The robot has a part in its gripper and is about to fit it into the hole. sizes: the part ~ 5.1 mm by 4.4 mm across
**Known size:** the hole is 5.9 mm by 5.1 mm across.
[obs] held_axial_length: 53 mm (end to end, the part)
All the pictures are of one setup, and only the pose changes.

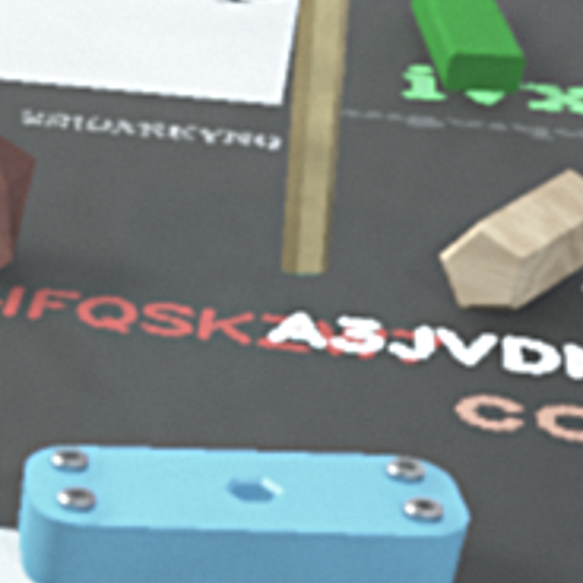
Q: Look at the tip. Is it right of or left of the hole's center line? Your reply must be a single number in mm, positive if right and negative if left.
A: 1.2

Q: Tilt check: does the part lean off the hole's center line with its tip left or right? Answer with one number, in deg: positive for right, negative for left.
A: 6.5

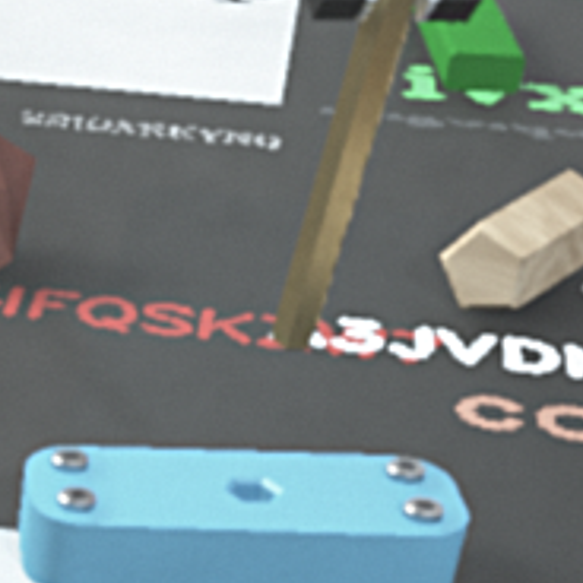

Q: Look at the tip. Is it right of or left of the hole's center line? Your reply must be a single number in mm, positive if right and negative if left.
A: 1.1

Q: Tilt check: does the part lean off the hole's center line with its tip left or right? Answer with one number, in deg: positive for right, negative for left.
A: -4.8
